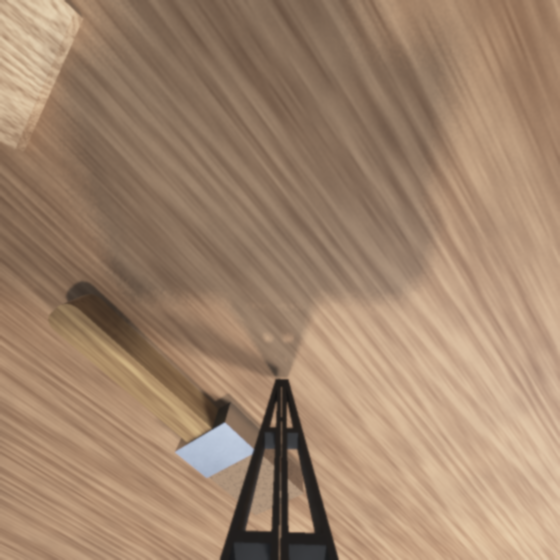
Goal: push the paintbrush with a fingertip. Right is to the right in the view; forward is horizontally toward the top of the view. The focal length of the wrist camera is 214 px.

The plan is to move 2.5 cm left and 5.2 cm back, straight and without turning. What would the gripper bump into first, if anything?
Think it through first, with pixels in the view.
Path of the gripper's tip: (281, 383) to (239, 452)
Height above the table: 0.5 cm to 0.5 cm
After 3.2 cm, a finger hits the paintbrush at (246, 442).
Answer: The paintbrush
